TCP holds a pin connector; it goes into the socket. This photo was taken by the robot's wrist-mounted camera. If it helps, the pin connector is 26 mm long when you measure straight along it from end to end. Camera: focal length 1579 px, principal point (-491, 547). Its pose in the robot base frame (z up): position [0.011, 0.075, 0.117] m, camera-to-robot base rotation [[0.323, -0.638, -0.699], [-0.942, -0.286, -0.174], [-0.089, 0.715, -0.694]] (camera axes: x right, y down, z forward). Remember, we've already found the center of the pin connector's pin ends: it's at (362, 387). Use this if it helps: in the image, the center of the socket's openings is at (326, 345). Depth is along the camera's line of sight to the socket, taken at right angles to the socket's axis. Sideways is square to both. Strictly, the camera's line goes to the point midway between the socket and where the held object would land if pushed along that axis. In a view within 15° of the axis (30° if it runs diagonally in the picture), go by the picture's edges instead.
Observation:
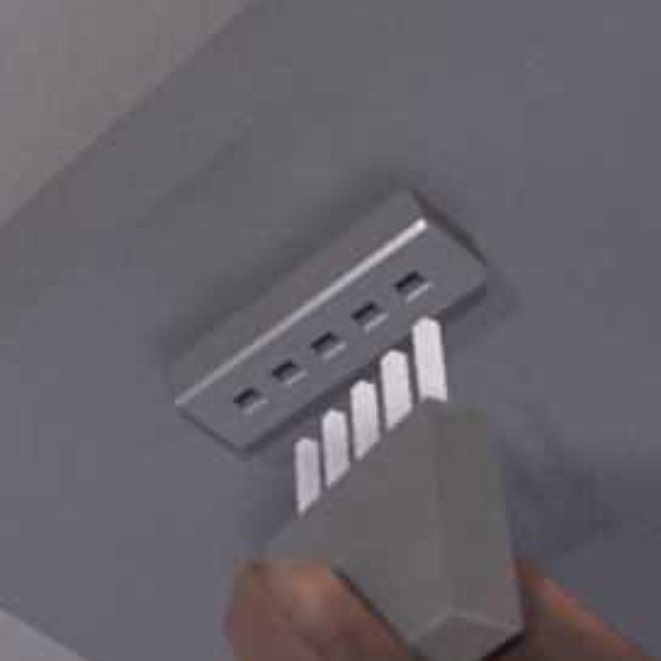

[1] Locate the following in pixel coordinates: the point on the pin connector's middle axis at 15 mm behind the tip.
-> (376, 553)

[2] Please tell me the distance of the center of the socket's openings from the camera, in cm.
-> 13.6 cm

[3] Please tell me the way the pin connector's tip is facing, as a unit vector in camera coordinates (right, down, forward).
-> [0.24, -0.80, 0.55]

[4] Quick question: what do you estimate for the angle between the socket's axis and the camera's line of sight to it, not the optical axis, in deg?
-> 43 deg

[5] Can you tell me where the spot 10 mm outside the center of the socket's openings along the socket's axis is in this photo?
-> (364, 433)

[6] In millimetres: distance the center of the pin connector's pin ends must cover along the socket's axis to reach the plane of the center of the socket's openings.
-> 6.9 mm

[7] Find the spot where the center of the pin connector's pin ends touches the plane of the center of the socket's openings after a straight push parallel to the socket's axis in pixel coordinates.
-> (336, 329)

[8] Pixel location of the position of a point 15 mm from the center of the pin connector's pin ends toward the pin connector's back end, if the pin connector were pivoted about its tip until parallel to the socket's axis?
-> (428, 534)

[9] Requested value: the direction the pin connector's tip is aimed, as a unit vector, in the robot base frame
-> [0.20, -0.09, -0.98]

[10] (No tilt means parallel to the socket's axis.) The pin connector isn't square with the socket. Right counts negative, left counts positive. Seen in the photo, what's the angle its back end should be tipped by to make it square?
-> -13°

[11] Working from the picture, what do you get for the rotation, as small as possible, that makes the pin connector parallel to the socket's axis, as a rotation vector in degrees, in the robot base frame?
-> [5, 11, 0]

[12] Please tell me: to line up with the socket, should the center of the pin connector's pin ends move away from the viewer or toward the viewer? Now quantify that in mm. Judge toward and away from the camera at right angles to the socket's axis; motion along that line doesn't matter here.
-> away, 1.2 mm

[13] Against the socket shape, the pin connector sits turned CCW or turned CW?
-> CCW

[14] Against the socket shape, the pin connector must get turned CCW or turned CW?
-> CW

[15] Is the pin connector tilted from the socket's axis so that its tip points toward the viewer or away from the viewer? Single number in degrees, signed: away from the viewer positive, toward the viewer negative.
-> -2

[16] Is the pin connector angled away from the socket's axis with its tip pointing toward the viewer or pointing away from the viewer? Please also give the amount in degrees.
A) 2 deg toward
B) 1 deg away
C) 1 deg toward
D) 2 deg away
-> A

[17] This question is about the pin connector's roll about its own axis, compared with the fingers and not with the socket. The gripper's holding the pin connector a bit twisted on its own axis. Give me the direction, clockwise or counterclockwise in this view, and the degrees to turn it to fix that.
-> Counterclockwise, 11°

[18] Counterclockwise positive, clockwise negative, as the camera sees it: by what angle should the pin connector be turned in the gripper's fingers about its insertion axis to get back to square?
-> 11°

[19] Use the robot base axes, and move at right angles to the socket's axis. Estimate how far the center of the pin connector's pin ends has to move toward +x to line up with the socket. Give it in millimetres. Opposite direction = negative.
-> -1.6

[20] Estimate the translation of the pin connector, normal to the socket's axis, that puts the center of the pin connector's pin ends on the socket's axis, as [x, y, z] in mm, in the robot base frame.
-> [-1.6, -0.4, 0.0]
